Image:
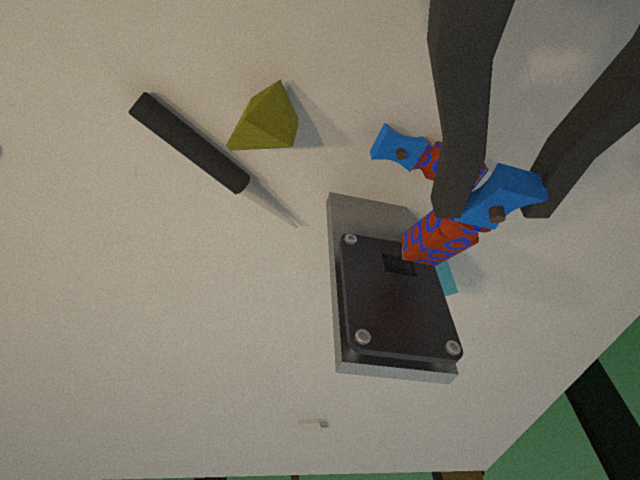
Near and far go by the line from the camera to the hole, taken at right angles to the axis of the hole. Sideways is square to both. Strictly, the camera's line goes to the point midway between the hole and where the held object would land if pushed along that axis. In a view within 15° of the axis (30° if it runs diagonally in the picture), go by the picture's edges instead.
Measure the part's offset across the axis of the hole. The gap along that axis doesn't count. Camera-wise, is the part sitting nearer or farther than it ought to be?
farther

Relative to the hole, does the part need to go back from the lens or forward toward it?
Forward toward the lens, 2 mm.

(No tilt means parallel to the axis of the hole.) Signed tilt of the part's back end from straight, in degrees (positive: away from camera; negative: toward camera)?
-19°

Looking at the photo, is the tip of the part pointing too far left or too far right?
It's pointing too far left.

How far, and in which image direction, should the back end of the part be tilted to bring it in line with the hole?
15° to the left

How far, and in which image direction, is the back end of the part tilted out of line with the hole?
15° to the right

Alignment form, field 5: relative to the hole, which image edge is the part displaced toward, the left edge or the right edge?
Right edge

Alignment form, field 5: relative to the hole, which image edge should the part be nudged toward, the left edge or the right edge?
Left edge

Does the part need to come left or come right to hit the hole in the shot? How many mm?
Left, 2 mm
